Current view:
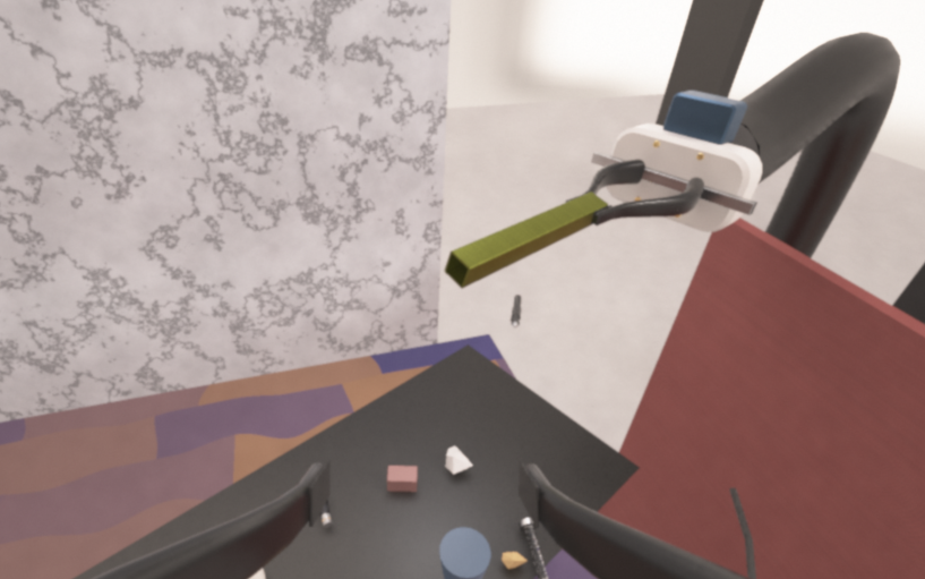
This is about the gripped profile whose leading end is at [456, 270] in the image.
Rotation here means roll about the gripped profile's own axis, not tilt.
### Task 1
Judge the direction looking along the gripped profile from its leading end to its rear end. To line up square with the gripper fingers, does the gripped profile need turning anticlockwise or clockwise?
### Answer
anticlockwise

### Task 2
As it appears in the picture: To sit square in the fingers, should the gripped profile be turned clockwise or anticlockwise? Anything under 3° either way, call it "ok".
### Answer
anticlockwise

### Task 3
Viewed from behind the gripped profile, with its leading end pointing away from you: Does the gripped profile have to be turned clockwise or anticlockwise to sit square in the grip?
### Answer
clockwise

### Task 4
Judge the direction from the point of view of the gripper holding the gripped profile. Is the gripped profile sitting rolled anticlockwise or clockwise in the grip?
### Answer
anticlockwise
